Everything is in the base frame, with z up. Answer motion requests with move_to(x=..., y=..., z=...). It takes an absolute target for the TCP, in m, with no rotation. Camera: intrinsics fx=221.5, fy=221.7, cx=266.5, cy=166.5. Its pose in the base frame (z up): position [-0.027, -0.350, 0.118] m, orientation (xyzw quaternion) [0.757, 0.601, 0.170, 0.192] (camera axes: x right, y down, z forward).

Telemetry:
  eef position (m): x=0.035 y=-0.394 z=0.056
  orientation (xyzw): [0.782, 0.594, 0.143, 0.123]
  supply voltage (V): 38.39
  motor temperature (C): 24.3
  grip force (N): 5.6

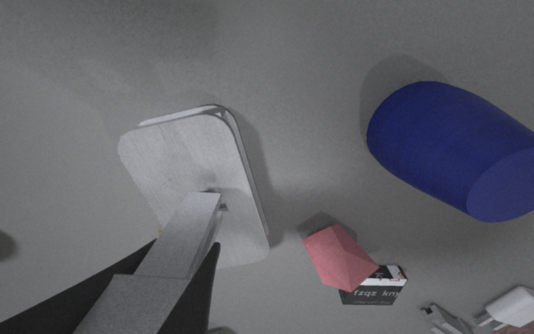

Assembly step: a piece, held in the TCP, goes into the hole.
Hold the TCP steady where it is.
move_to(x=0.035, y=-0.394, z=0.056)
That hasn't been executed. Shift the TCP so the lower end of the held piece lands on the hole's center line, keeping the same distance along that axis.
move_to(x=0.042, y=-0.397, z=0.056)
